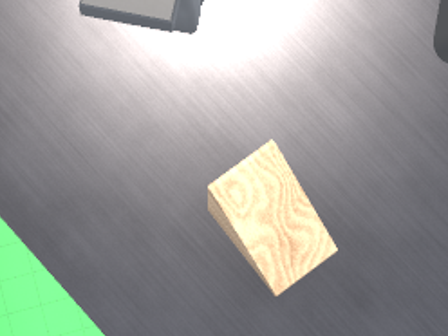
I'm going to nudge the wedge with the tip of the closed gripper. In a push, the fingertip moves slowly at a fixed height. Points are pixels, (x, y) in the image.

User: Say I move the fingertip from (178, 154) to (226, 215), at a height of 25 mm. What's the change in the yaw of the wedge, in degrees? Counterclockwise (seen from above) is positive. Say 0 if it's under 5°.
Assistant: 37
